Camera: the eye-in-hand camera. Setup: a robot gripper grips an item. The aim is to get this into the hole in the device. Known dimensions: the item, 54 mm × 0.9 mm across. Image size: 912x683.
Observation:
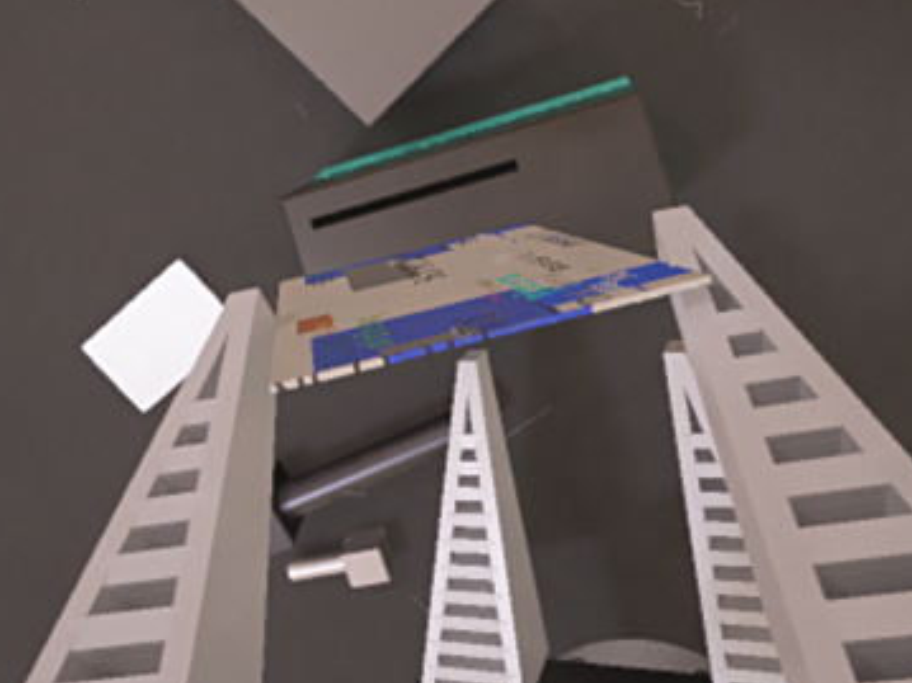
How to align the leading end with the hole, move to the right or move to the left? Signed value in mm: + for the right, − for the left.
-5

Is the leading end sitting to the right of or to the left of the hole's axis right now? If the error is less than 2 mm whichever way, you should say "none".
Right

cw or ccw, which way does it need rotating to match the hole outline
ccw

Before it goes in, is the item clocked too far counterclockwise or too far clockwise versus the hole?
clockwise

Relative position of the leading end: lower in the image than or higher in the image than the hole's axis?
Lower

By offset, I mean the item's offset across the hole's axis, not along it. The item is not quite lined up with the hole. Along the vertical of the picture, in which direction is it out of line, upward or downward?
Downward

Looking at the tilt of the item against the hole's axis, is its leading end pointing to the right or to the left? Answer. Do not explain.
Left

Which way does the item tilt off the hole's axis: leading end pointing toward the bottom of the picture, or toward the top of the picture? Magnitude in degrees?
7° down

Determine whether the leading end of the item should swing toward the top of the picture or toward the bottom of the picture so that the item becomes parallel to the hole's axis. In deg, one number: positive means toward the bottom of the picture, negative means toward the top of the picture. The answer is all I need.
-7

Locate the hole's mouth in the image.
[411, 195]

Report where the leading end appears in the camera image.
[405, 254]

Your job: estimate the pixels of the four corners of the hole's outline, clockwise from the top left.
[310, 219], [515, 159], [518, 170], [313, 229]

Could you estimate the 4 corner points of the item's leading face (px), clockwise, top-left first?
[286, 280], [520, 225], [520, 229], [287, 285]

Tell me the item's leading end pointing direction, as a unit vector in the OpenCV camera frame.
[-0.09, 0.03, 1.00]

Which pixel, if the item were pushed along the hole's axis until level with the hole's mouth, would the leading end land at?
[432, 220]
